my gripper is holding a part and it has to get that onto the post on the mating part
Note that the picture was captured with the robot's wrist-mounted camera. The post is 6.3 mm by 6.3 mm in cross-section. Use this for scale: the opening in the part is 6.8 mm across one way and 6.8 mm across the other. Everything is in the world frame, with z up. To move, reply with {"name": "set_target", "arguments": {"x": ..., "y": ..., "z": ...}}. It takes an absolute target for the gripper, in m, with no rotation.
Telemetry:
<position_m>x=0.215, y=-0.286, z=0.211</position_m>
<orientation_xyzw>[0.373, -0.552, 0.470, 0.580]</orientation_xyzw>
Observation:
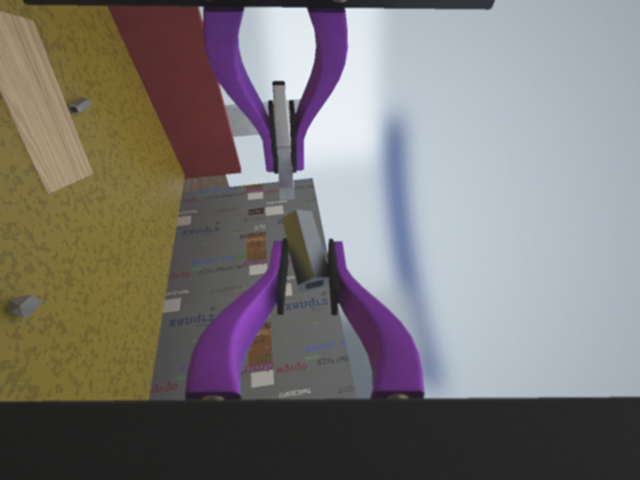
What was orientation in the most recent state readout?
[0.373, -0.552, 0.470, 0.580]
